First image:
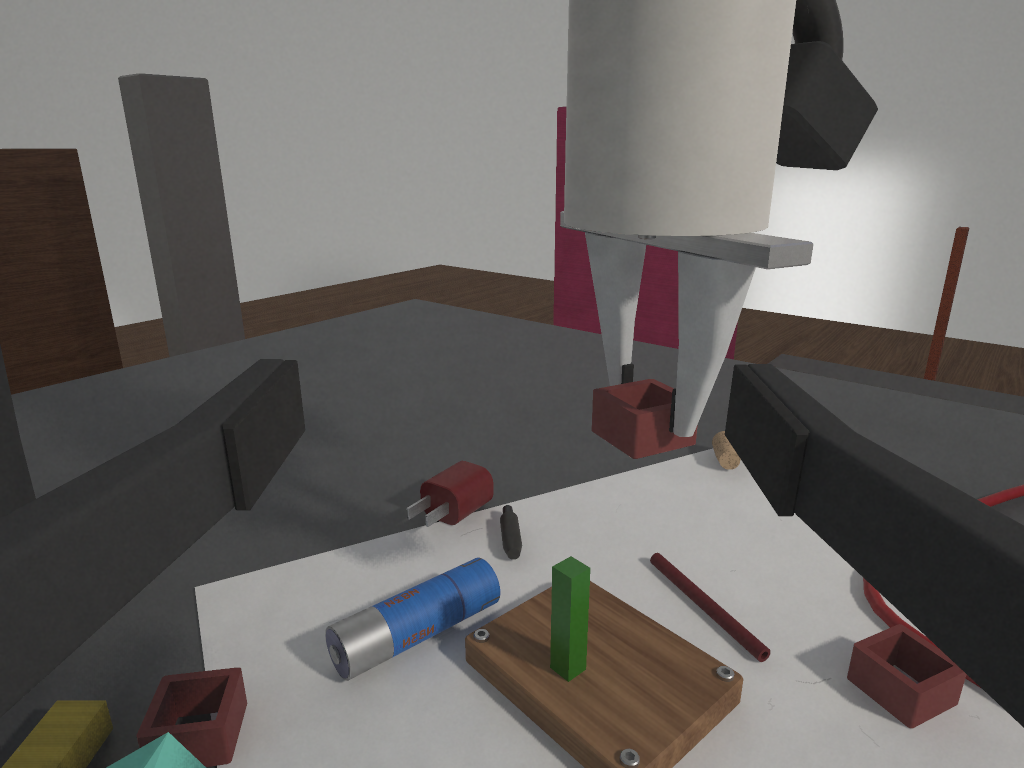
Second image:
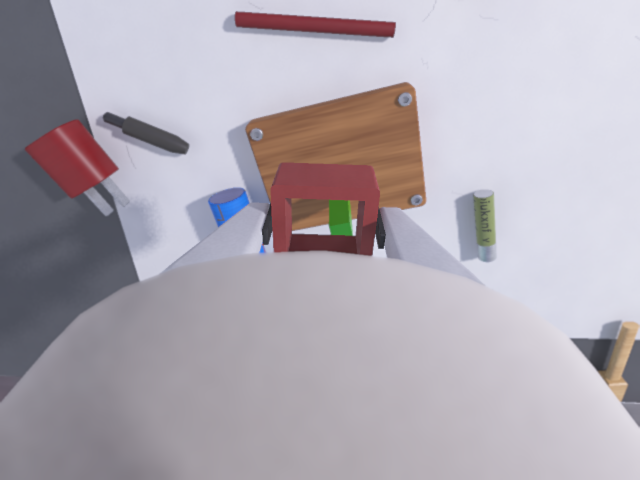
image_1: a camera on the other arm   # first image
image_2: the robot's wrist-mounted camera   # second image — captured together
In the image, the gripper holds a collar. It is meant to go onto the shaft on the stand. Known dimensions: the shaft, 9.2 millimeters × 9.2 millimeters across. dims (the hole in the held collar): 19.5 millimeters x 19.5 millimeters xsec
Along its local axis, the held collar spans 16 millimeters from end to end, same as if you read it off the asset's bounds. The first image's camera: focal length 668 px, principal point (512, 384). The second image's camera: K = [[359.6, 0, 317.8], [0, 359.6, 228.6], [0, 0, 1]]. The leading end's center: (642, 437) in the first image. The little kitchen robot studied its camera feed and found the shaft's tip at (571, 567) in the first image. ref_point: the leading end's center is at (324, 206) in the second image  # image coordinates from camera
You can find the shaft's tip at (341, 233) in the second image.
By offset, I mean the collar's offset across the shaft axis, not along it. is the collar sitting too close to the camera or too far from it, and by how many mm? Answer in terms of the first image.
too far from the camera, 24.9 mm

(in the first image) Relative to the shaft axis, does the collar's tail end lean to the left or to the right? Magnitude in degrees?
0°

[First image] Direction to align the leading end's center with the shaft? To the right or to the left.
Left

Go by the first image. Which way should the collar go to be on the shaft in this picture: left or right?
left

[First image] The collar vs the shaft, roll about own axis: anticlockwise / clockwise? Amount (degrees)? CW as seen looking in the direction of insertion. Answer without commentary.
15° clockwise
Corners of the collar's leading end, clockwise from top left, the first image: (590, 430), (649, 418), (697, 444), (633, 460)
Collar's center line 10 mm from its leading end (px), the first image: (644, 411)
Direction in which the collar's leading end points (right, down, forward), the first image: [0.00, 0.94, 0.34]
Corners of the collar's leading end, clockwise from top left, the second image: (278, 161), (374, 165), (365, 245), (281, 242)
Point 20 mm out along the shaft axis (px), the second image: (342, 260)
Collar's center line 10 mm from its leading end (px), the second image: (324, 222)
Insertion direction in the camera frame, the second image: [0.03, -0.51, 0.86]
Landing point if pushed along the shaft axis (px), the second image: (326, 161)
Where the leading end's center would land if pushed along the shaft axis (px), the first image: (635, 532)
